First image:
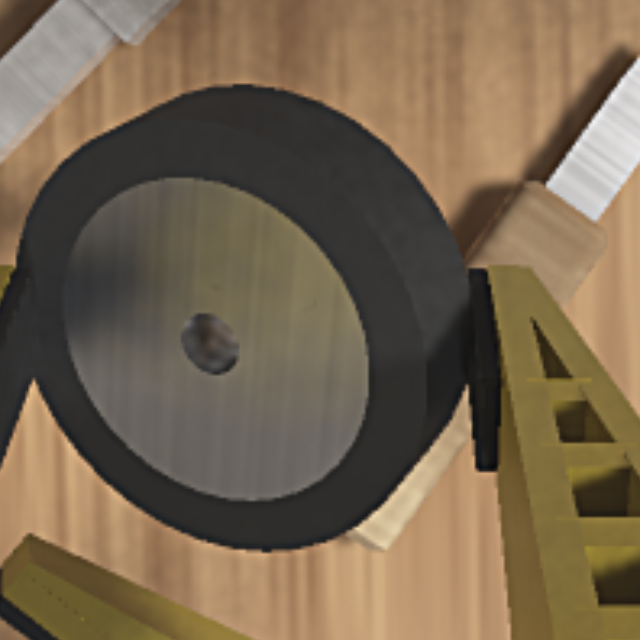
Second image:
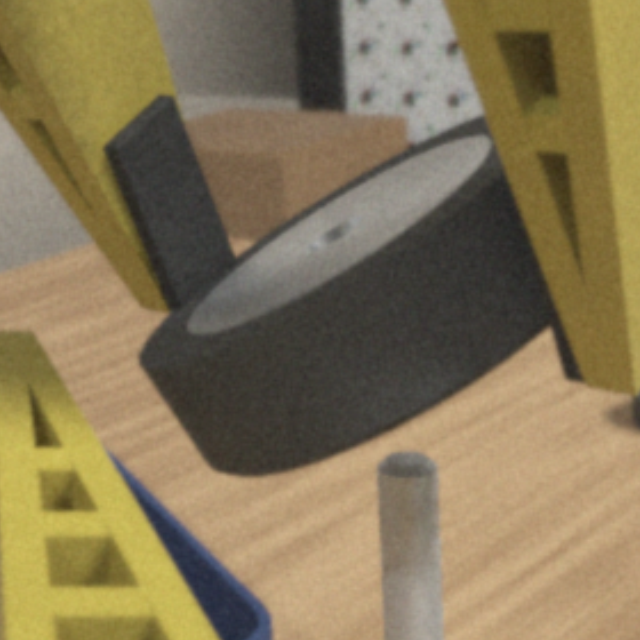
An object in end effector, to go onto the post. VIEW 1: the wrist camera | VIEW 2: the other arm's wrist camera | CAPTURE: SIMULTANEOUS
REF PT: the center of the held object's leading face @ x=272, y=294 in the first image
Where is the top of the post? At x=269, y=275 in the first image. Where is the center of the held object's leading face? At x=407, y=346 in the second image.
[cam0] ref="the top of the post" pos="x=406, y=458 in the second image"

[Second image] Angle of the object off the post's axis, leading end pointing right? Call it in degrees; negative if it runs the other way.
29

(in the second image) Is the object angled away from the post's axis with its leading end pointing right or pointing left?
right

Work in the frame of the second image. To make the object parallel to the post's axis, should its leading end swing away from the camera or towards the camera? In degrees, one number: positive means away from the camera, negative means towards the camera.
0

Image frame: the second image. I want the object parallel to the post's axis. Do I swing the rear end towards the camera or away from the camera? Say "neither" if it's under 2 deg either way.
neither
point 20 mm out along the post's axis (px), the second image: x=396, y=211
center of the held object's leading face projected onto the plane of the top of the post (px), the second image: x=412, y=463
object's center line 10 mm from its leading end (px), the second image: x=336, y=238
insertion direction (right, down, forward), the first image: [0.00, -0.07, 1.00]
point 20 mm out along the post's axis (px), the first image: x=251, y=300
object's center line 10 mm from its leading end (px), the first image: x=212, y=342
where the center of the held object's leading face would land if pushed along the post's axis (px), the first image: x=279, y=282

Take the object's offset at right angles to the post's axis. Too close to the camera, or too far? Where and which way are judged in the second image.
Too close.

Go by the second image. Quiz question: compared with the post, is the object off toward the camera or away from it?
Toward it
